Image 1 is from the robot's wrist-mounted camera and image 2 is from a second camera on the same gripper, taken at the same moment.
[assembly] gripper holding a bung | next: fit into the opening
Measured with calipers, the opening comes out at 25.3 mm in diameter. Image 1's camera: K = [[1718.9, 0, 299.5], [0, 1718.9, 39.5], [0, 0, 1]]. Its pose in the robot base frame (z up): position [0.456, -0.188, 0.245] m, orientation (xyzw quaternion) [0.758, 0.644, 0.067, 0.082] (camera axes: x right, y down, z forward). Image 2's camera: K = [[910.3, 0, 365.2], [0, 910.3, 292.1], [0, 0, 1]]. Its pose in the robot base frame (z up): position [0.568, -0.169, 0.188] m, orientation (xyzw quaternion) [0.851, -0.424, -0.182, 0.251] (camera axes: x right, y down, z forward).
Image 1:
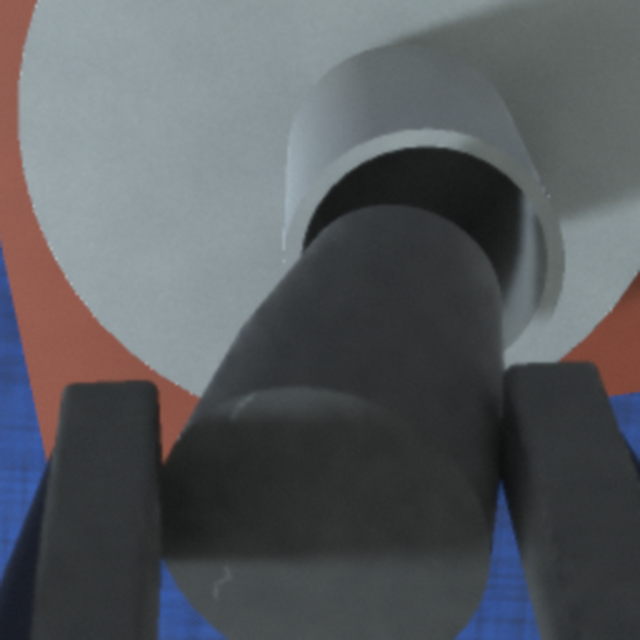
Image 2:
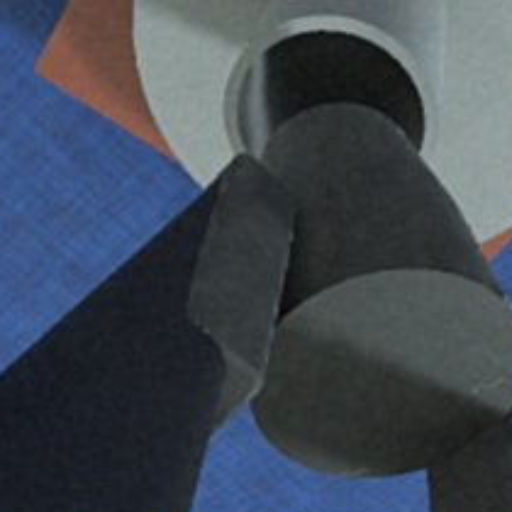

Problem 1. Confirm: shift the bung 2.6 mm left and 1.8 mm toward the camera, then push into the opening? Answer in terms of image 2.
Not yet. Swing the bung's tail end 14.9 degrees left, pivoting on its tip. Then make that move, and guide it straight in.
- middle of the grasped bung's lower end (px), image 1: (398, 297)
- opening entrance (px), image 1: (424, 265)
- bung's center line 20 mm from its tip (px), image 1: (361, 409)
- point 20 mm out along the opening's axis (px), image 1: (438, 339)
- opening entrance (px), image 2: (330, 122)
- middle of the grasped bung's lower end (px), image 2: (336, 175)
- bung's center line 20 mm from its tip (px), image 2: (361, 269)
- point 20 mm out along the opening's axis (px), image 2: (307, 197)
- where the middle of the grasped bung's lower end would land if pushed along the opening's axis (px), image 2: (345, 139)
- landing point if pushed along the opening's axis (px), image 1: (393, 262)
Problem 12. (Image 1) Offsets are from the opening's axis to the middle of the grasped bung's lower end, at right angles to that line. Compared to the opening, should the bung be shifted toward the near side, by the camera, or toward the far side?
Toward the far side, 0.8 mm.
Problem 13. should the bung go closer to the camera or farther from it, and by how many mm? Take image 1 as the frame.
farther from the camera, 0.8 mm
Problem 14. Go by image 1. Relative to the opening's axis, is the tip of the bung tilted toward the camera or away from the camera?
toward
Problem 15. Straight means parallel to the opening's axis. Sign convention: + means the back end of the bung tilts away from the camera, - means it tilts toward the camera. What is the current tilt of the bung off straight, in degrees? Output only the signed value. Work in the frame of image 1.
+6.4
